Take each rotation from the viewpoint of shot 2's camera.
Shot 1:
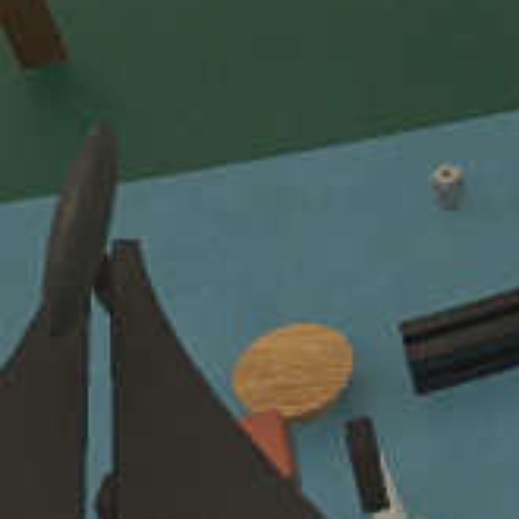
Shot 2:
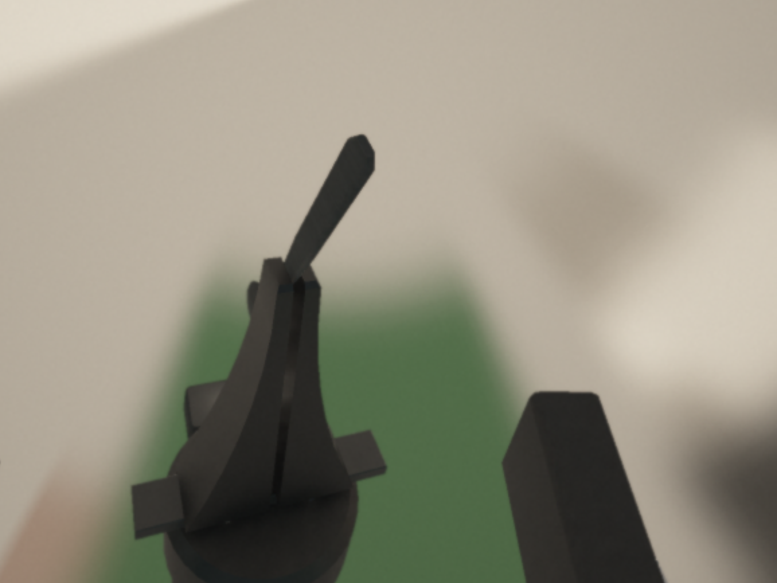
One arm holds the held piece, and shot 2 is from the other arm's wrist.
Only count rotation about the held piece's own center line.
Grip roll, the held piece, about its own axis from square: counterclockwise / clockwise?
counterclockwise

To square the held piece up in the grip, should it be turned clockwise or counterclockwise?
clockwise
